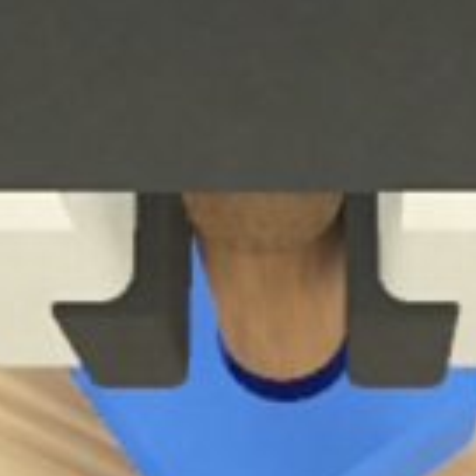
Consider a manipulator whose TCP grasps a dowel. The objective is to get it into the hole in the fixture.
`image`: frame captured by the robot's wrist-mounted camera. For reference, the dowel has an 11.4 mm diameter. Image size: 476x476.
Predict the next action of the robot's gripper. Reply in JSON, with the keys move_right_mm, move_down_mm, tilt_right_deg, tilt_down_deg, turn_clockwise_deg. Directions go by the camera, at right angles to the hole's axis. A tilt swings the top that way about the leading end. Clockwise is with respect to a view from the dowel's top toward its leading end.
{"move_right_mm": 0.2, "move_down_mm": 0.2, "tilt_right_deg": 0, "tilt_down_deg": 0, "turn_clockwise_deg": 0}
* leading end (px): (282, 315)
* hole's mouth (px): (286, 333)
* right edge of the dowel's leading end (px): (347, 315)
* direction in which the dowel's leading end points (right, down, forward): [0.00, 0.30, 0.96]

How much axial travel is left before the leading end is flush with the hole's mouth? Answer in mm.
Hard to tell from nearly end-on: probably 0 to 18 mm. A side view would settle it.
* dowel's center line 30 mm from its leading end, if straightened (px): (269, 218)
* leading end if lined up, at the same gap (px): (284, 317)
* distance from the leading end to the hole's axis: 0 mm
